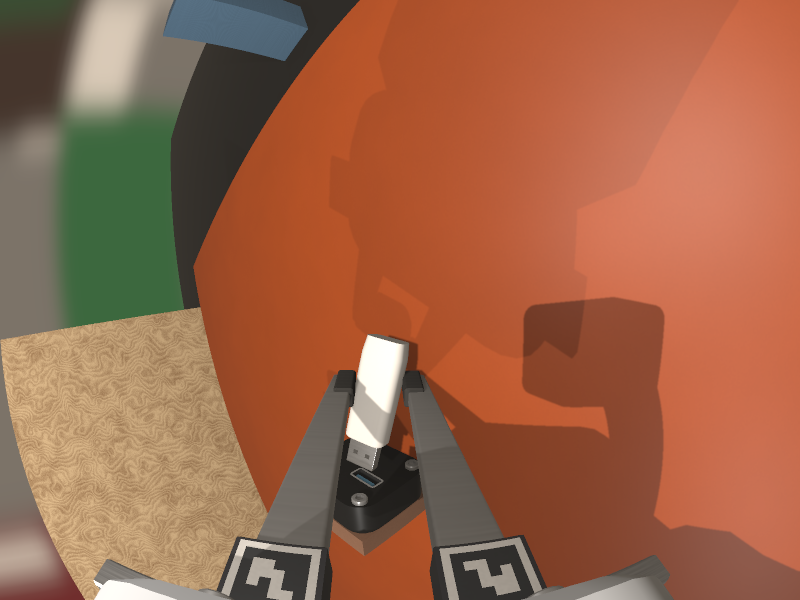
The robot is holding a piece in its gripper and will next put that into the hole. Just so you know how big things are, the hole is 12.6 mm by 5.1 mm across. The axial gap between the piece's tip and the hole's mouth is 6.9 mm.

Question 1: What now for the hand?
Swing the piece's back end 14 degrees left and 5 degrees towards the camera, pivoting on its tip. Twist it 17 degrees clockwise, as seen from its back end. Shift the piece 1.5 mm right and 0.5 mm towards the camera. Then slide it straight in.

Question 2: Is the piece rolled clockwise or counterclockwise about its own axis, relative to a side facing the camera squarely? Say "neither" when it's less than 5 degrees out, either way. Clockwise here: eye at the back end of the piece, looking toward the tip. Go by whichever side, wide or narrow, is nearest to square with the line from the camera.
clockwise

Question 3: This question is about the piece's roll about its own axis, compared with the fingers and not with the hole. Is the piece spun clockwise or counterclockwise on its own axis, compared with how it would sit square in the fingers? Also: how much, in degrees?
clockwise, 27 degrees

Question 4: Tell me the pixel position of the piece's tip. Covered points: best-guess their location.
(361,464)

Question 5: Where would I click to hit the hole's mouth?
(366,477)

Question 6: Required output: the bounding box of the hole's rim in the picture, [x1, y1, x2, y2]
[351, 468, 382, 486]

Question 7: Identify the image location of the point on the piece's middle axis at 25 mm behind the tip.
(373,408)

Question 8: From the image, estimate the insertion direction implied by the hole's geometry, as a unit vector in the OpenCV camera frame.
[0.02, 0.99, 0.15]

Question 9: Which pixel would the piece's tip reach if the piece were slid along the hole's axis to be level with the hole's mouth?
(362,476)
